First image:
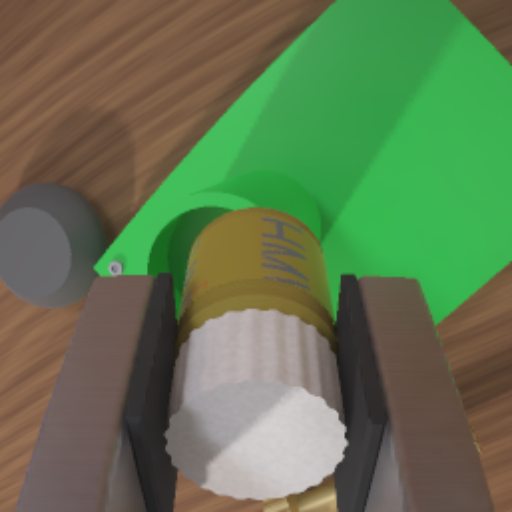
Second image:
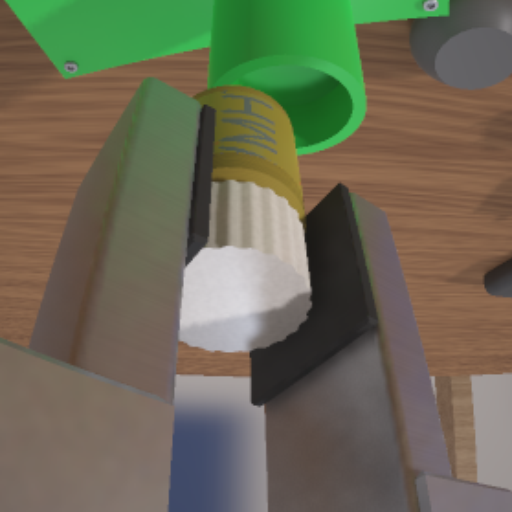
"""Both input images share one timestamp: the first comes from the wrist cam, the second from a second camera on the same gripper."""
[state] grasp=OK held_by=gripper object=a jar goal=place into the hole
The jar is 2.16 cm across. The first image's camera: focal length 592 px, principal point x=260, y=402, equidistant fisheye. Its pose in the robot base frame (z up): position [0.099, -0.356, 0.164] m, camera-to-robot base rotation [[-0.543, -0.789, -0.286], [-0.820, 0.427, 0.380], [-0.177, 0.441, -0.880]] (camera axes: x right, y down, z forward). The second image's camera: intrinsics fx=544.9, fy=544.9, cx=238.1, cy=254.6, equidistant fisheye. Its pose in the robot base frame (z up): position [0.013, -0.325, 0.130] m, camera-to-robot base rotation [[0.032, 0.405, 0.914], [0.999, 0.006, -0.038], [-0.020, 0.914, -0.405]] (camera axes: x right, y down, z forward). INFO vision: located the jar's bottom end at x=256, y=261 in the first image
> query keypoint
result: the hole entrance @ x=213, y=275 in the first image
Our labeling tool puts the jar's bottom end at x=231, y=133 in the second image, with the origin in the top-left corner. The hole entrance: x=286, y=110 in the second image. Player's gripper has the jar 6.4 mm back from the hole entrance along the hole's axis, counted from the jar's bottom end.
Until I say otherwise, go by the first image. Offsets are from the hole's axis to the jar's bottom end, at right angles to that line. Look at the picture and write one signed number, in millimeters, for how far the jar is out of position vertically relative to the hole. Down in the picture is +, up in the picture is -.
-4.3 mm
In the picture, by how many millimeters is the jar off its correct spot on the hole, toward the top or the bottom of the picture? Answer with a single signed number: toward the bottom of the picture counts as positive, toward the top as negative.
-4.3 mm
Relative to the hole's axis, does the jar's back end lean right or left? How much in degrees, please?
right, 10 degrees
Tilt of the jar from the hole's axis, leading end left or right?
left
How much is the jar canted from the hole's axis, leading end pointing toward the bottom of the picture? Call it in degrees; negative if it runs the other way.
-18
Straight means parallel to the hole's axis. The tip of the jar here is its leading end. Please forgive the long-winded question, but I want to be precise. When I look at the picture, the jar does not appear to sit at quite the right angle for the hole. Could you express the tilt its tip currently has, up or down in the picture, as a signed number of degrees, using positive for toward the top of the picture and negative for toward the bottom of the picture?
+18°
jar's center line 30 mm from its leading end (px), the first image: x=256, y=390
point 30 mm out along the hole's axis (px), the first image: x=155, y=332
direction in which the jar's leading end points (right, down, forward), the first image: [0.00, -0.71, 0.71]
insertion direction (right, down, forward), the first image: [0.18, -0.44, 0.88]
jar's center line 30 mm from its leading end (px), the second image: x=229, y=253
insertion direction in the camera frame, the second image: [0.02, -0.91, 0.40]
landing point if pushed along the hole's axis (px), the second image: x=232, y=106
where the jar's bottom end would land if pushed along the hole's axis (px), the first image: x=263, y=253
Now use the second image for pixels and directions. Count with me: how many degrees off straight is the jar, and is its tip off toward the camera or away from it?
21 degrees, away from the camera.
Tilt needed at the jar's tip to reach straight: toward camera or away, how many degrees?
Toward, 21°
